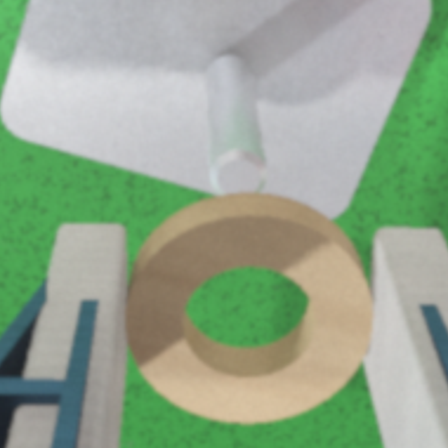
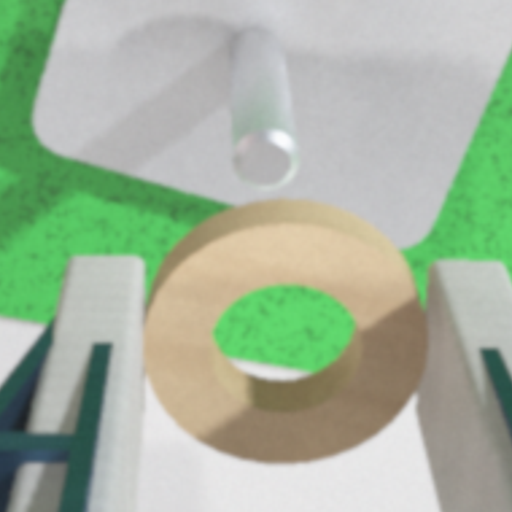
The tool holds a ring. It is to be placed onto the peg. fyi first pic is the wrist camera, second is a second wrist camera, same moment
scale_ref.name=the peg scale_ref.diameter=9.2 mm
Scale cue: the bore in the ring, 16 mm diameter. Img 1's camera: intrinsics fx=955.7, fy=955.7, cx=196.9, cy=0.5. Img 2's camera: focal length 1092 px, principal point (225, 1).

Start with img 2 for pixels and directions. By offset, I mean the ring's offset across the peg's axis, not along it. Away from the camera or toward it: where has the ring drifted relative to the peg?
Away from it
